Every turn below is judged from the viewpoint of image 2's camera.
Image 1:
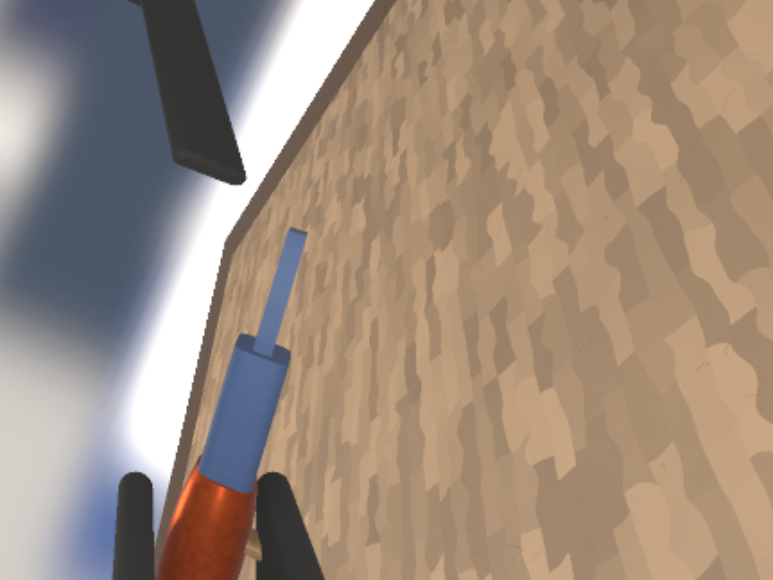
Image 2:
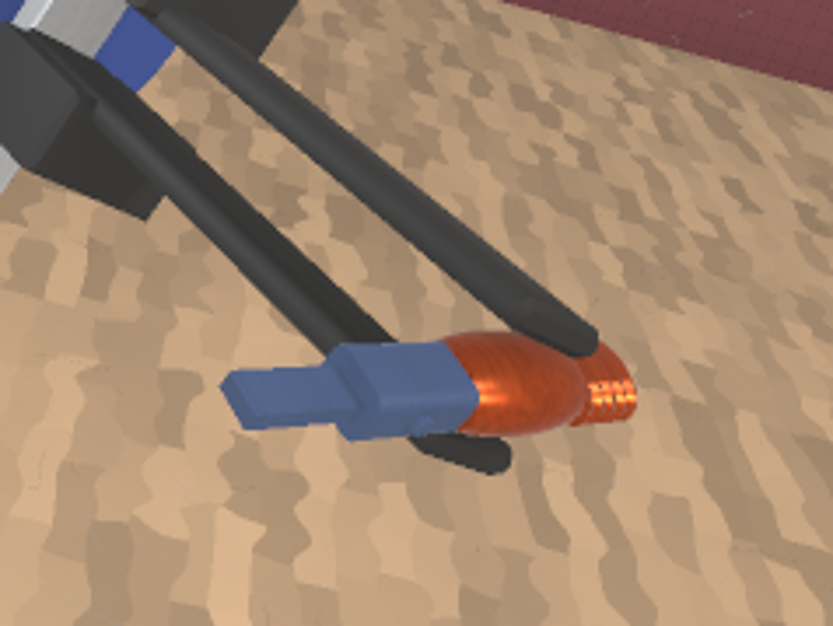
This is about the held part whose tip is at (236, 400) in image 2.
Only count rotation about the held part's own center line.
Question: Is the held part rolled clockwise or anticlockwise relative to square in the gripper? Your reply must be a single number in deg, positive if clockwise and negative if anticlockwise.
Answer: 14
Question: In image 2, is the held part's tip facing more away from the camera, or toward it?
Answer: toward
